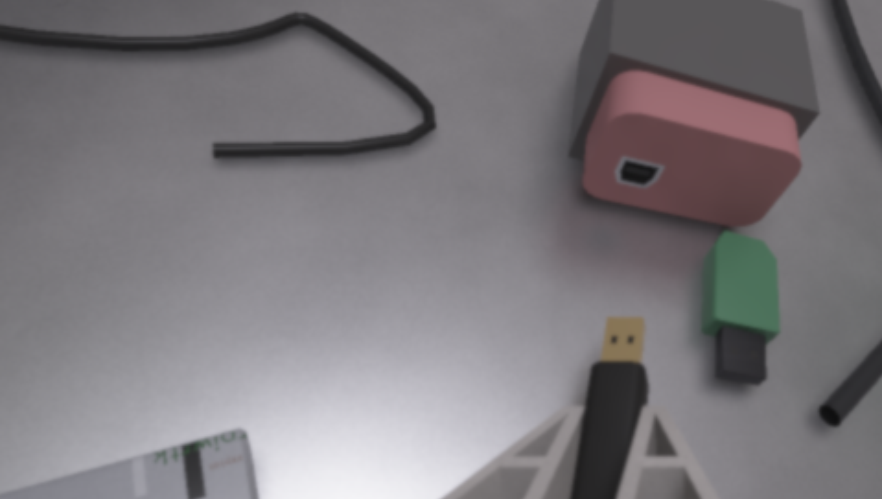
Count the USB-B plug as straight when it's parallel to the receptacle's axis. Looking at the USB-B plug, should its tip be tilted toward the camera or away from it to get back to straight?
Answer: toward

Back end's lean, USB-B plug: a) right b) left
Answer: b

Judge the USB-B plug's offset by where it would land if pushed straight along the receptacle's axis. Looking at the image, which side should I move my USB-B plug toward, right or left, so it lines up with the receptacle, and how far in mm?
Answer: Right, 1 mm

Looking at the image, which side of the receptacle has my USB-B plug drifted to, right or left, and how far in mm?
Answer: Left, 1 mm

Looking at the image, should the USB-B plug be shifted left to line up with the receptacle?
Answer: No

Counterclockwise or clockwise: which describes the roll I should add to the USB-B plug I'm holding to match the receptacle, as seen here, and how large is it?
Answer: Clockwise, 24°.

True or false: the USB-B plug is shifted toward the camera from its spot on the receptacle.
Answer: False

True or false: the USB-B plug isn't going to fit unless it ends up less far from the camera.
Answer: True
